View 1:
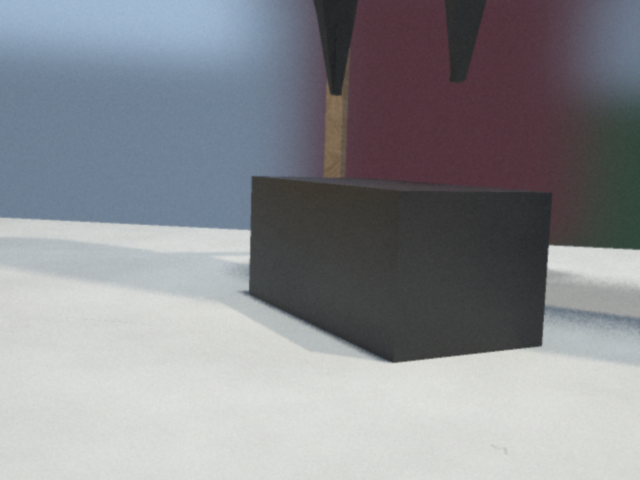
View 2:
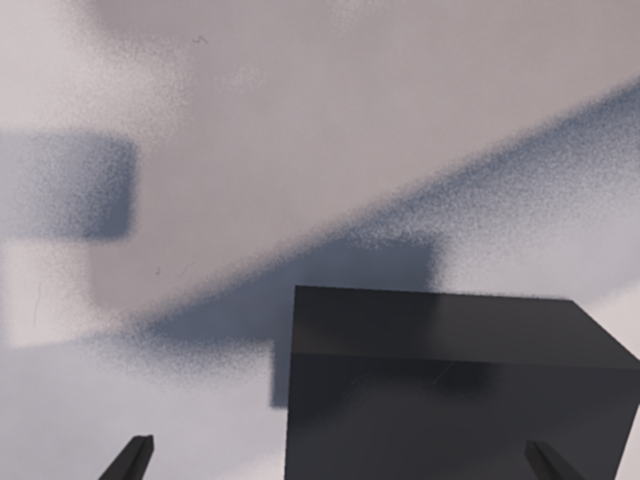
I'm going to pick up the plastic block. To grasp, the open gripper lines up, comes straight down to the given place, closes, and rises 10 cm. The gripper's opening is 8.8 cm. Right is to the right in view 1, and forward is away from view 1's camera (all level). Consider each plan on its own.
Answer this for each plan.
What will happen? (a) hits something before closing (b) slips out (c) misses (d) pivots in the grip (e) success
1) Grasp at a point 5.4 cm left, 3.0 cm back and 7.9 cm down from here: a
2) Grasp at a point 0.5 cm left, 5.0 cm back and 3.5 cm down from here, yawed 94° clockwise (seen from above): c
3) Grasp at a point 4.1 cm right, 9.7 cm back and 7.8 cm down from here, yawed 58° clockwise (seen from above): b
